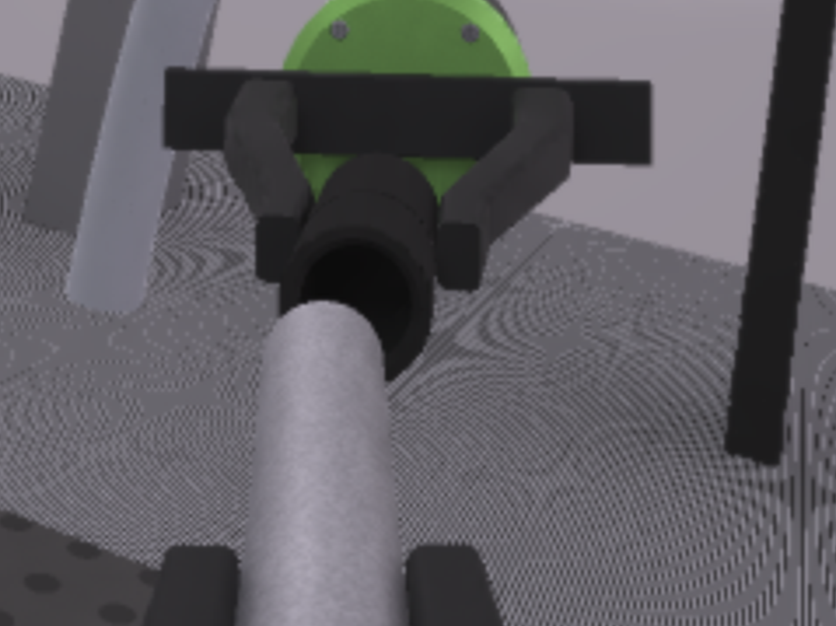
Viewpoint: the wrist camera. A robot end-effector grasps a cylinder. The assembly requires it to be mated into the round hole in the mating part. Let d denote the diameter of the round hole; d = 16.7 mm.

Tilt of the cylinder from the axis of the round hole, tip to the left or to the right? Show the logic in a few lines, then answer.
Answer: Tip at (322, 362)
50 mm back along its center line: (322, 607)
If it were straight, that would be at (264, 558)
The difference has a component of 69.2 px to the right
At about 11.05 px/mm, that's 69.2 / 11.05 = 6.3 mm
Its rear end leans asin(6.3 / 50) = 7° that way, so its tip points to the left
So: left
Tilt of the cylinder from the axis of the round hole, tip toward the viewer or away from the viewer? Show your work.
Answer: Tip at (322, 362)
50 mm back along its center line: (322, 607)
If it were straight, that would be at (264, 558)
The difference has a component of 28.7 px away from the viewer
At about 11.47 px/mm, that's 28.7 / 11.47 = 2.5 mm
Its rear end leans asin(2.5 / 50) = 3° that way, so its tip points toward the viewer
So: toward
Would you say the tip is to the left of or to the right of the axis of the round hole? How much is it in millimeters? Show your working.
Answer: Tip at (322, 362), round hole at (354, 306)
Gap along the axis ≈ 24.6 mm
Pushed straight in, it lands at (340, 302)
Its miss has a component of 15.0 px to the left
Scale that way ≈ 6.9 px/mm
Offset = 15.0 / 6.9 = 2.2 mm
So: left, 2.2 mm
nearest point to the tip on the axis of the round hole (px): (339, 367)
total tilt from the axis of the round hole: 8 degrees
